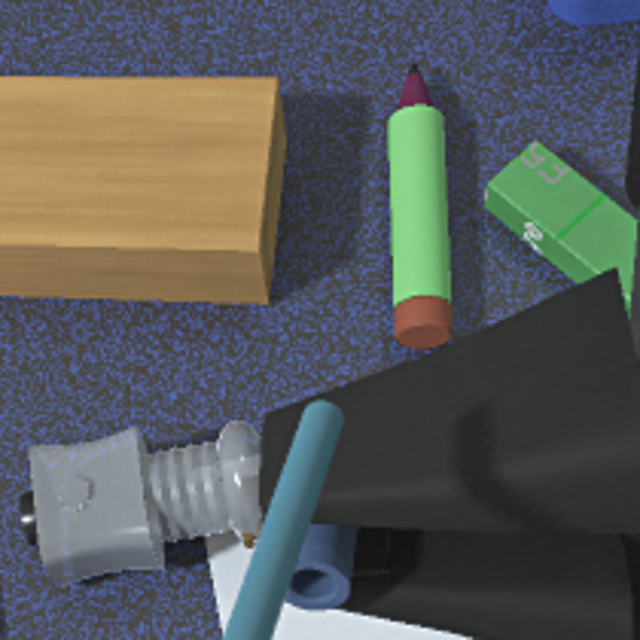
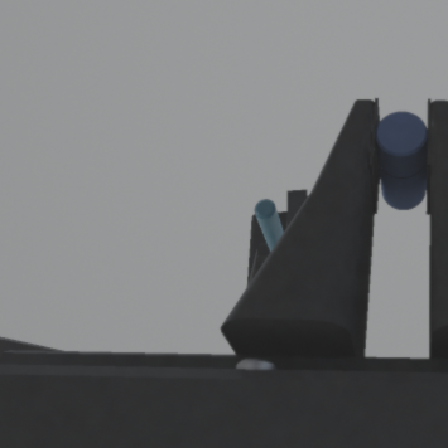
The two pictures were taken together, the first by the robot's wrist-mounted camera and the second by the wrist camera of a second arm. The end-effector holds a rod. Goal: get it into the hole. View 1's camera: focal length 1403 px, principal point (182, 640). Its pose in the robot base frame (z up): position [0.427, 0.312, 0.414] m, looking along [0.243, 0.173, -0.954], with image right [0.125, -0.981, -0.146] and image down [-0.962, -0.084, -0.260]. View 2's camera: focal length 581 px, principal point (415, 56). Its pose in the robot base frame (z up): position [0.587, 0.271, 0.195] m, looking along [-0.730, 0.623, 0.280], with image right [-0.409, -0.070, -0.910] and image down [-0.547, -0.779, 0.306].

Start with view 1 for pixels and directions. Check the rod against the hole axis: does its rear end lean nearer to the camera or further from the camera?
nearer
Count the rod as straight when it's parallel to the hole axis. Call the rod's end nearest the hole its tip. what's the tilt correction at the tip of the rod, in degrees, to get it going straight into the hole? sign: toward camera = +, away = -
+5°
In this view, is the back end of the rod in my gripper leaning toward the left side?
Yes
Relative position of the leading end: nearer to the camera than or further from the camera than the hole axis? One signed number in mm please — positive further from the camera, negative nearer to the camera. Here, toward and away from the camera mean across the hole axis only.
-30
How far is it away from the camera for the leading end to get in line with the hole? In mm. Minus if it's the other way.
30
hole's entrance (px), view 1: (311, 586)
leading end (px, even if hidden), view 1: (324, 414)
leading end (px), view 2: (264, 208)
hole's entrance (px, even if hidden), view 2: (403, 189)
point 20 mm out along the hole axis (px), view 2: (405, 225)
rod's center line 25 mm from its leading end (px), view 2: (276, 241)
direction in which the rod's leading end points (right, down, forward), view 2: [0.10, -0.55, -0.83]
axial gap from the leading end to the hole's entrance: 1 mm
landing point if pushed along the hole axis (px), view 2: (264, 206)
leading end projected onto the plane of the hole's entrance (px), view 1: (325, 410)
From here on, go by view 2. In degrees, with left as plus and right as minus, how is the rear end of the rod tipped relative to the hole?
+4°
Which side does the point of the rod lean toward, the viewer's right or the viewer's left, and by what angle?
The viewer's right, 4°
